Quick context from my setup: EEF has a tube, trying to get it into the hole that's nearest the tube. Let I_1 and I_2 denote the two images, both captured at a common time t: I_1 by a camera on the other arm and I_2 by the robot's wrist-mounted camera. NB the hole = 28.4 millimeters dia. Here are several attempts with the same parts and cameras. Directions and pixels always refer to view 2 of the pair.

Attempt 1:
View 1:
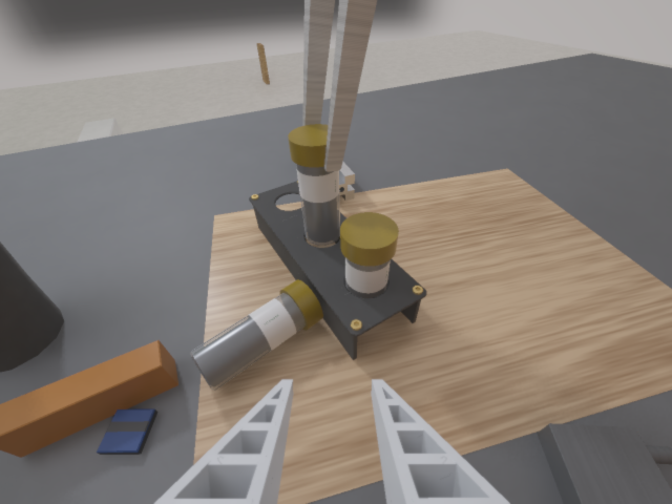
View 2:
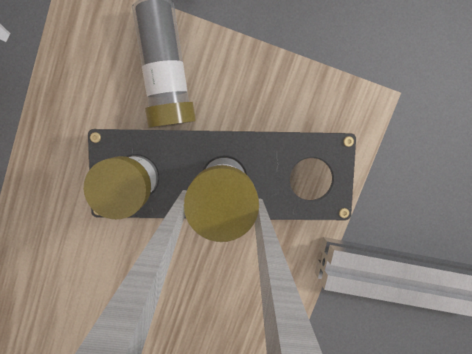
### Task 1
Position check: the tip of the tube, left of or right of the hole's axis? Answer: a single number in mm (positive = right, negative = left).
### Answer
0.0
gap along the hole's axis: 0.2 mm

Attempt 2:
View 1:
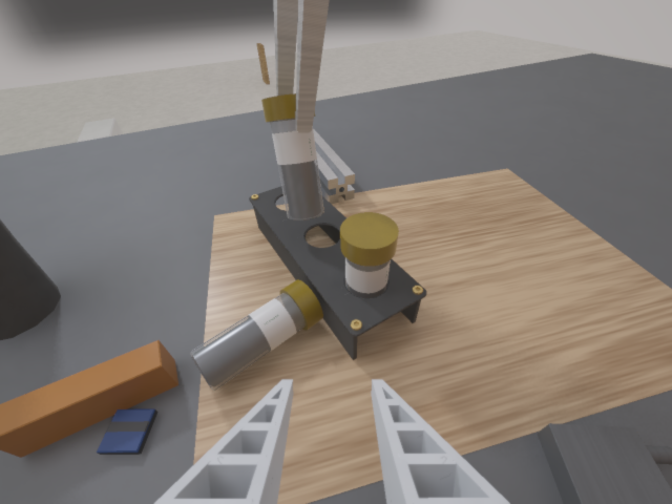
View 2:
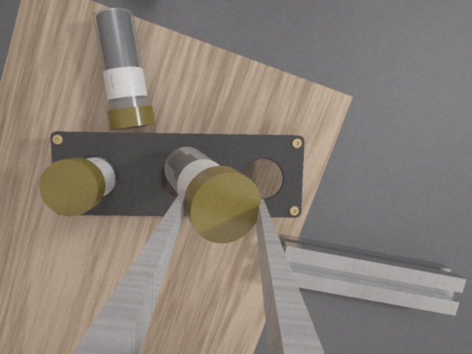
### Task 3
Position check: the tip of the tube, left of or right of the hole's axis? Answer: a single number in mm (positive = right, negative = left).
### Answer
6.3
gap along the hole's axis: 19.0 mm

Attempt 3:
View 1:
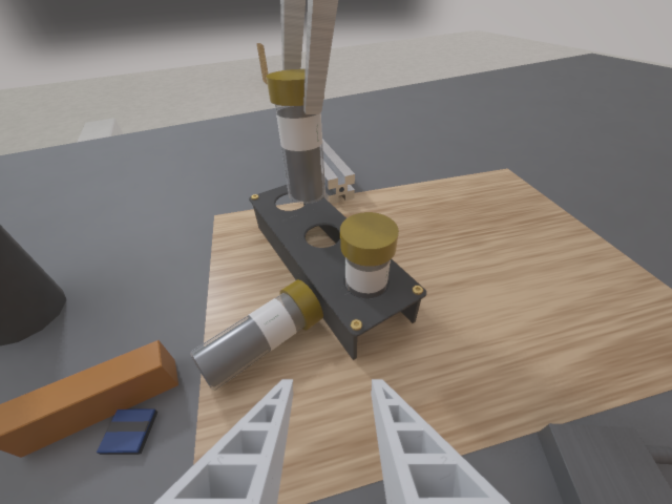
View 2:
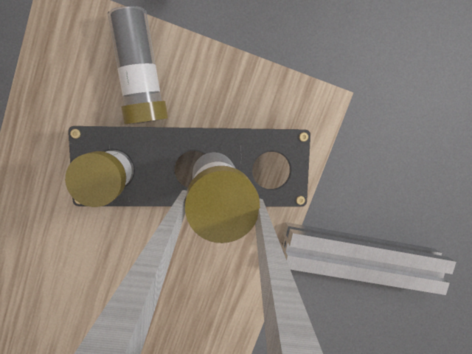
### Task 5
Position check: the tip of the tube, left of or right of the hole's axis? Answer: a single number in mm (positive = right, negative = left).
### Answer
15.0
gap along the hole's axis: 29.6 mm

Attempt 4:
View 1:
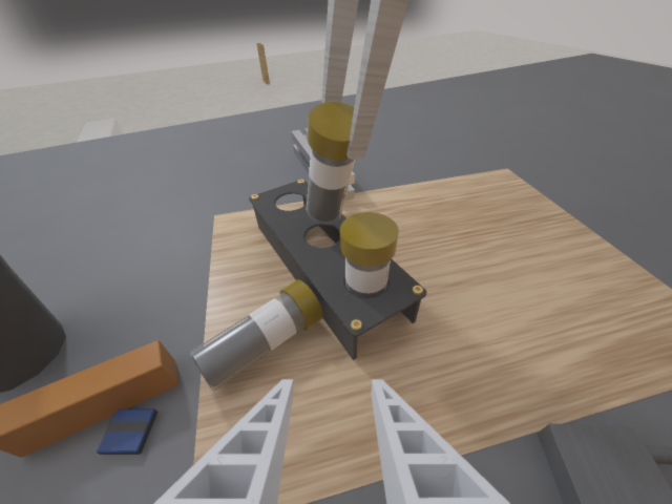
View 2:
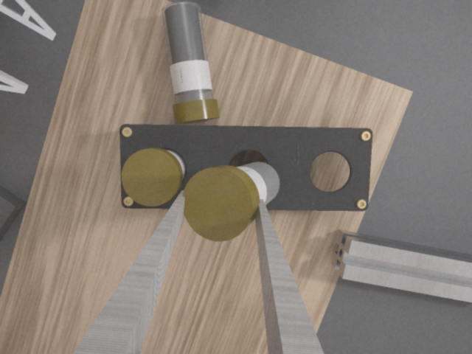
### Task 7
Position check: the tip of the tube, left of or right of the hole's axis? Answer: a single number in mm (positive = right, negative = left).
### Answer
6.4
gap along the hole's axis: 16.8 mm
